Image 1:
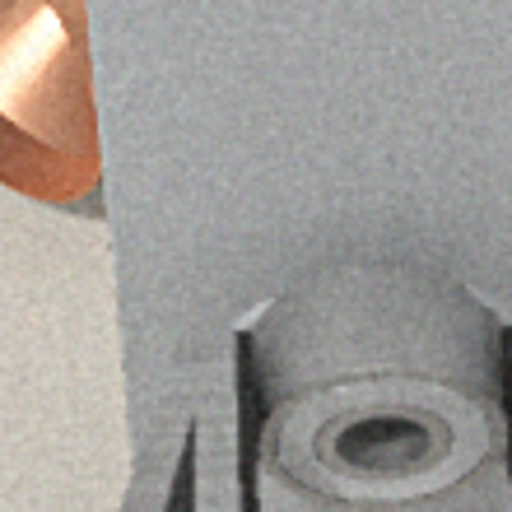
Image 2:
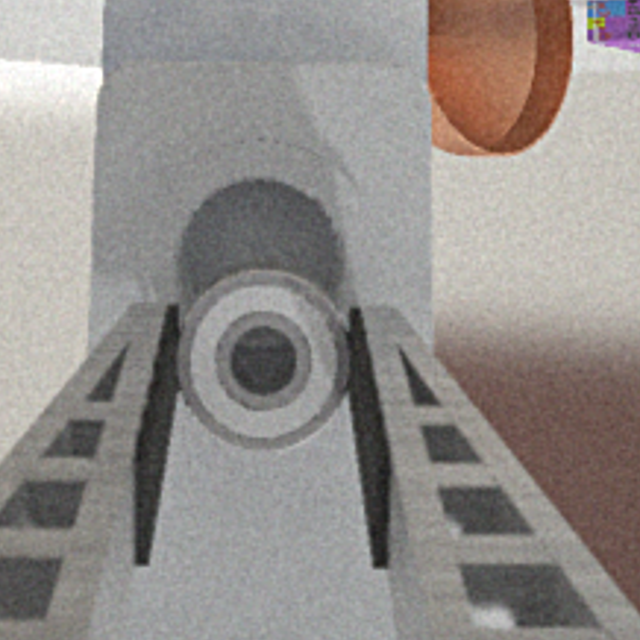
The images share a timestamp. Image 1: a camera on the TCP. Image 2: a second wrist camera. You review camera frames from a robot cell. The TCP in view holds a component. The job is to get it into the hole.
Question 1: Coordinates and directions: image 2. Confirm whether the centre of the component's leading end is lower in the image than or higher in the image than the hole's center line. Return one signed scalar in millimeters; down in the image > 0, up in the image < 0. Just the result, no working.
+9.7
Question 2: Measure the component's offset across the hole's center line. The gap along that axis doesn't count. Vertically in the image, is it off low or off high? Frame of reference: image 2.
Low
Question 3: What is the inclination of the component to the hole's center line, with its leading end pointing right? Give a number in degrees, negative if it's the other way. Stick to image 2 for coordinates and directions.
0.0
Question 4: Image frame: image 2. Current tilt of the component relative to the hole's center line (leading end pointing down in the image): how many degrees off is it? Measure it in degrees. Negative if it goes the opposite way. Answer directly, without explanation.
0.0
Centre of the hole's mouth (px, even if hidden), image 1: (374, 396)
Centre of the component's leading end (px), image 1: (372, 341)
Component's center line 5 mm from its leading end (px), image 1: (377, 393)
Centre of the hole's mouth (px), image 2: (259, 262)
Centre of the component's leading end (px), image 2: (263, 343)
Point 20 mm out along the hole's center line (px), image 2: (258, 286)
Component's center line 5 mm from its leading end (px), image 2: (263, 352)
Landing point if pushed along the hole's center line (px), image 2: (263, 341)
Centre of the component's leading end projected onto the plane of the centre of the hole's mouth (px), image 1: (371, 329)
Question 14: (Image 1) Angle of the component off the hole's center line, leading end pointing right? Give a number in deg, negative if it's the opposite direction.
0.0
